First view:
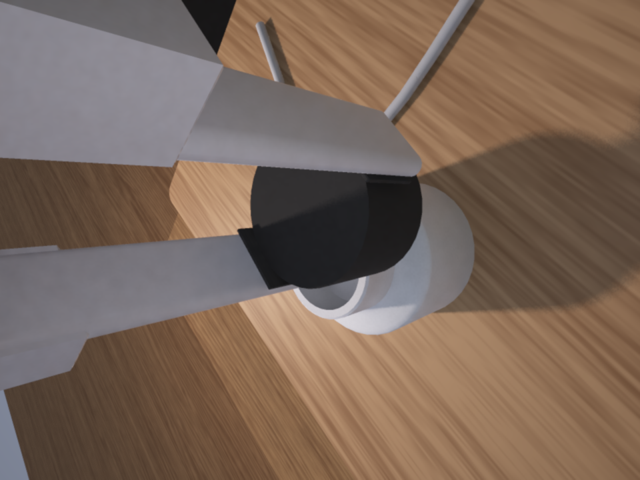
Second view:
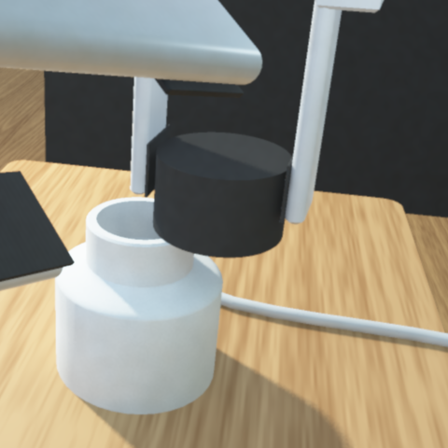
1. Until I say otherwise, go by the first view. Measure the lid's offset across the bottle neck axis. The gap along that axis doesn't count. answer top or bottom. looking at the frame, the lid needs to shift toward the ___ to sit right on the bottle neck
bottom
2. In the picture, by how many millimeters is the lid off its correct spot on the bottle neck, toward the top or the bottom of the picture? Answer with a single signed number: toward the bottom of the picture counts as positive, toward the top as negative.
-18.0 mm
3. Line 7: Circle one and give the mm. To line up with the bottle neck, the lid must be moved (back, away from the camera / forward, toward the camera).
Back, away from the camera, 19.0 mm
